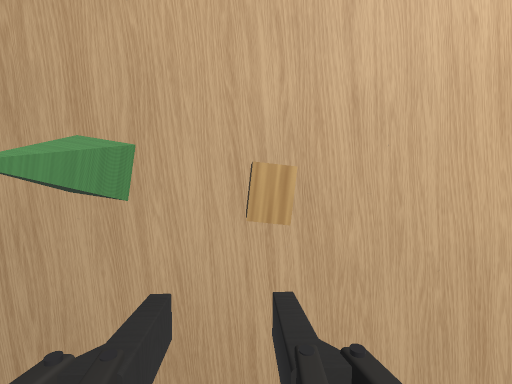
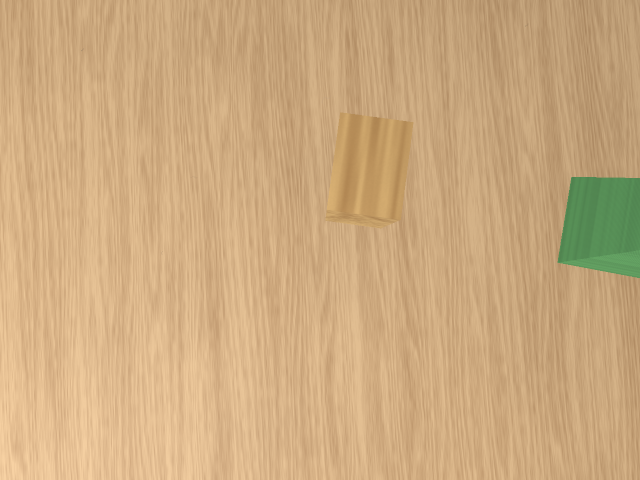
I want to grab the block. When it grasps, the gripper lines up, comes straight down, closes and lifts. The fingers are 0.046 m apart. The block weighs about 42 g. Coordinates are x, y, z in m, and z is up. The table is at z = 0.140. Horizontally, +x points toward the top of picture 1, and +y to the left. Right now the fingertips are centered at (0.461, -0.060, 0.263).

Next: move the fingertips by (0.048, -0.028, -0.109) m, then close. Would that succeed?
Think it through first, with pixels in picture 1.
Open fingertips: (238, 194) and (292, 194)
Their height above the table: 0.014 m
Way in: clear.
The fingers overlap it by 0.036 m from their tips.
Width at the pads: 0.033 m
Once gripped, the pads press on it head-on.
Weight: about 42 g
Center of mass: (268, 191), 0.003 m horizontally from the middle of where it's gripped
The pads can hold that.
Answer: Yes.
